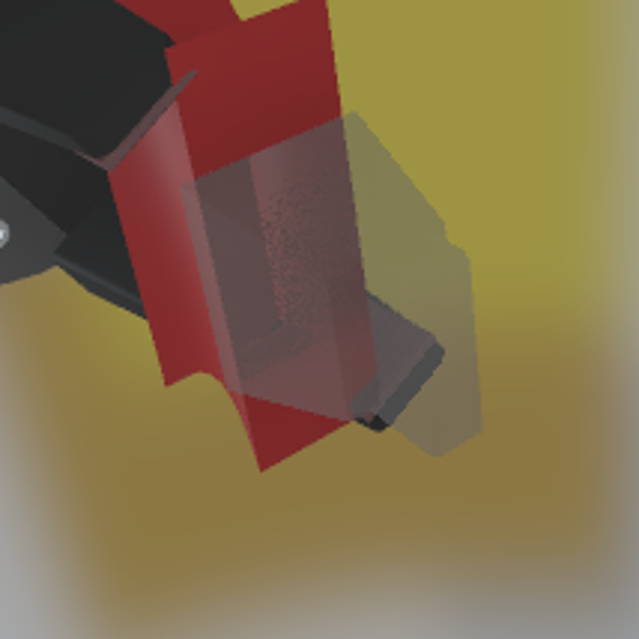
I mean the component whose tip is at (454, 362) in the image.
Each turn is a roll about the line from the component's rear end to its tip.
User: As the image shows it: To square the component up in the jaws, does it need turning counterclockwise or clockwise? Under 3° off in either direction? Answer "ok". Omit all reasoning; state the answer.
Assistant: counterclockwise
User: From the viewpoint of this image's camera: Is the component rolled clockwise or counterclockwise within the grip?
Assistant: clockwise
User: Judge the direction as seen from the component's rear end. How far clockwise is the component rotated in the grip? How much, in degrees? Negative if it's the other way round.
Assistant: -27.9
